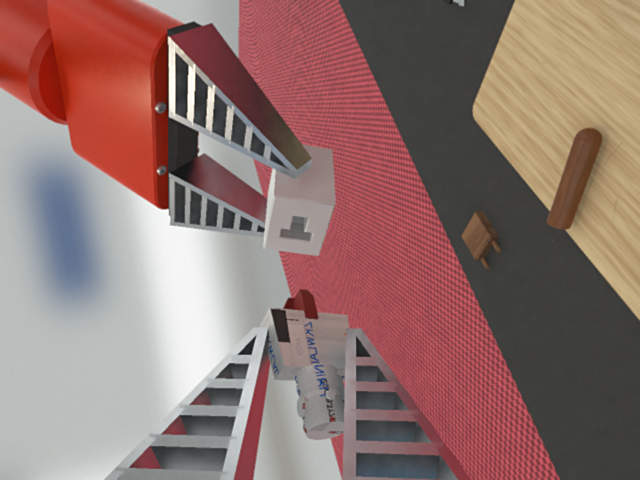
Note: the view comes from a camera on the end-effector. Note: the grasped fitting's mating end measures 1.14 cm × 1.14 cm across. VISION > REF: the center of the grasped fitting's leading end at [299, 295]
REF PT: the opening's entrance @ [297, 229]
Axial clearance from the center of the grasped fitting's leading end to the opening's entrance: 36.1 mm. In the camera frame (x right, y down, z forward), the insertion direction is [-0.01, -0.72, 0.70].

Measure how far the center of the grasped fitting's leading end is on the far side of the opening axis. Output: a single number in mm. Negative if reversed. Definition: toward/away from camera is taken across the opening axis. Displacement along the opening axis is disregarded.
-2
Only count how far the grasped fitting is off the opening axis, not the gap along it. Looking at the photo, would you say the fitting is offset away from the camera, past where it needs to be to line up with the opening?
No
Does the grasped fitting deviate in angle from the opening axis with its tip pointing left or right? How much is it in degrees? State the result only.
left, 10 deg
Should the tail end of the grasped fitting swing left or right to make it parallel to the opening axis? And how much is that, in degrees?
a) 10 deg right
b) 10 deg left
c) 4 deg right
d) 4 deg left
b
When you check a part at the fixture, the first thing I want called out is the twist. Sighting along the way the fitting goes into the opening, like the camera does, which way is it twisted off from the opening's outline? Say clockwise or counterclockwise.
clockwise
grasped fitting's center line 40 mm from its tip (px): [321, 401]
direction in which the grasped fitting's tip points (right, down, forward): [-0.18, -0.73, 0.66]
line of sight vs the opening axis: 44 deg
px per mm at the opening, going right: 2.4
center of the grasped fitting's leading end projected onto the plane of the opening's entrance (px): [300, 226]
